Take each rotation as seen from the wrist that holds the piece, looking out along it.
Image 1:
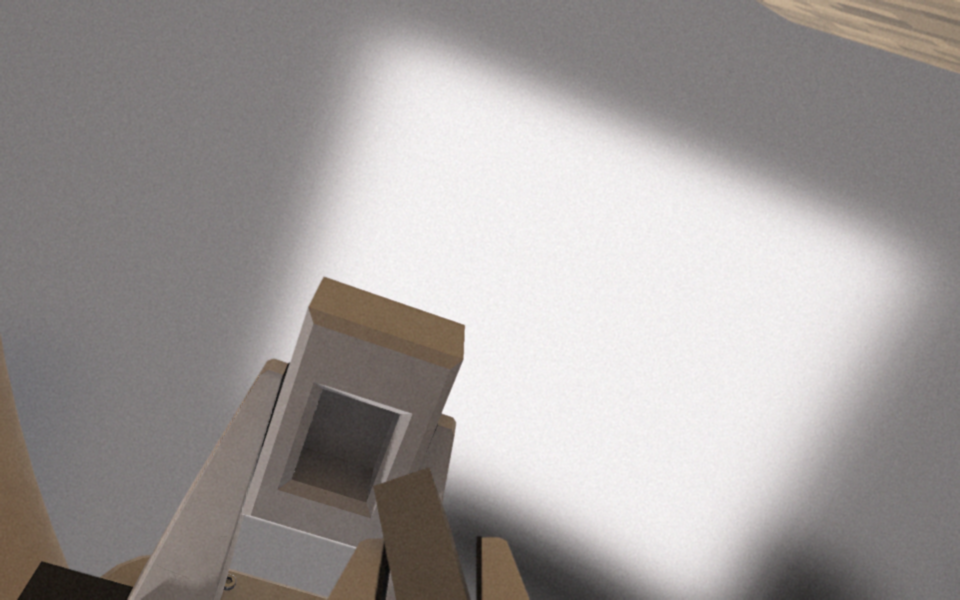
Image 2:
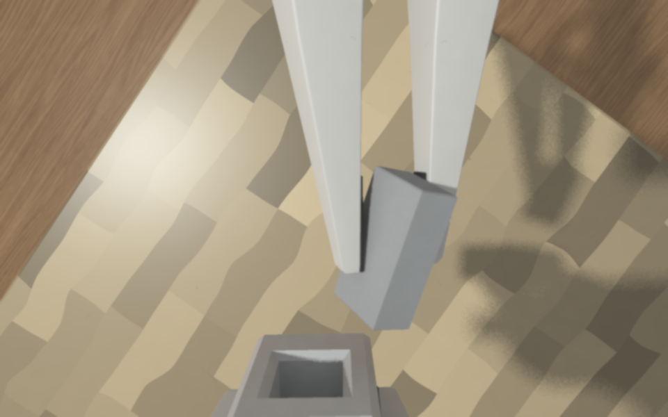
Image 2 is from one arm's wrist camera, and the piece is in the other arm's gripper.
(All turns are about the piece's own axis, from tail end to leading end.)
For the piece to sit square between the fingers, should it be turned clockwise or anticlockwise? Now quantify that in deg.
11° clockwise
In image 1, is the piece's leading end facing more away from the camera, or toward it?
Away
